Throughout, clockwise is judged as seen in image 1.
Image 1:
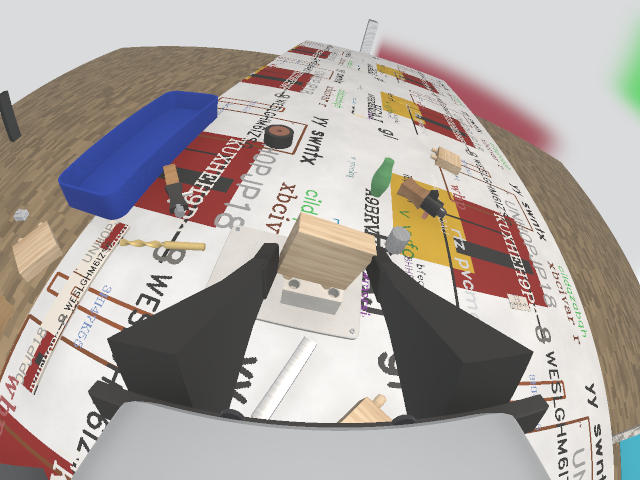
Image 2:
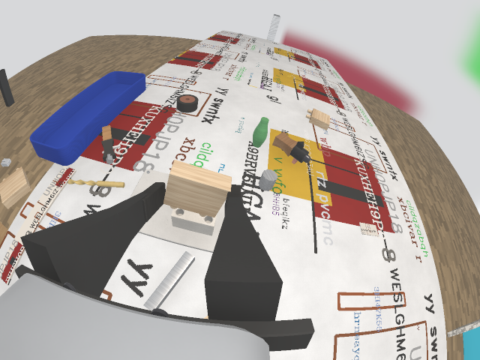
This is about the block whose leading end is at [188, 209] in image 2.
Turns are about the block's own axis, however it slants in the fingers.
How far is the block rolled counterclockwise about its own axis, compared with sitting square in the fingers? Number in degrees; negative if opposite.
0
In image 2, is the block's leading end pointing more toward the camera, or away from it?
away
